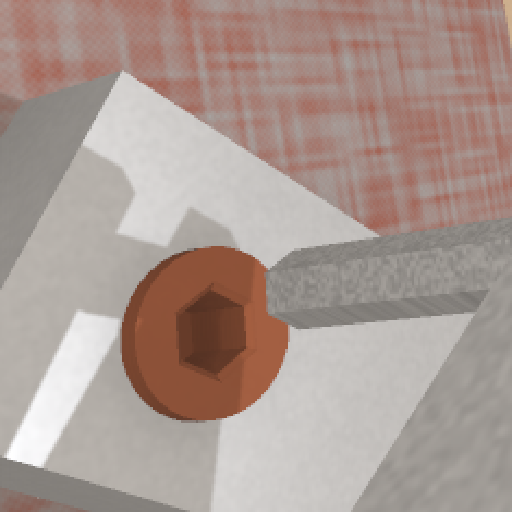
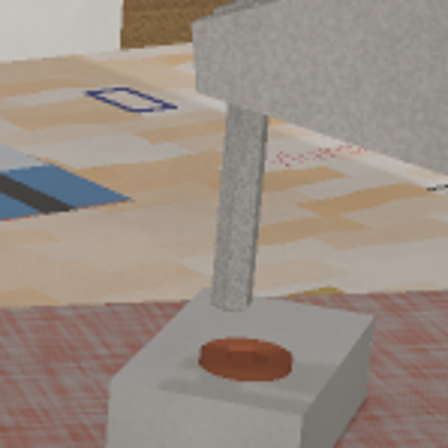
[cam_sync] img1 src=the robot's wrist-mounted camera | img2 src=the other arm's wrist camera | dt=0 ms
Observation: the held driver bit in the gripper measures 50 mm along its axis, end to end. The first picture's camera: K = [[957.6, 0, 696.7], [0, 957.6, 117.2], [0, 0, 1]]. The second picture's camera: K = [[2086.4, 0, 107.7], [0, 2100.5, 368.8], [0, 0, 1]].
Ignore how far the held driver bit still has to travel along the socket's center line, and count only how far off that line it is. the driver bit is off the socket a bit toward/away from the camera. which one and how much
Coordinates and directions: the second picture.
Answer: away, 1 mm
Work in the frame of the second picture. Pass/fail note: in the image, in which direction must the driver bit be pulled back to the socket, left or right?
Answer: Right
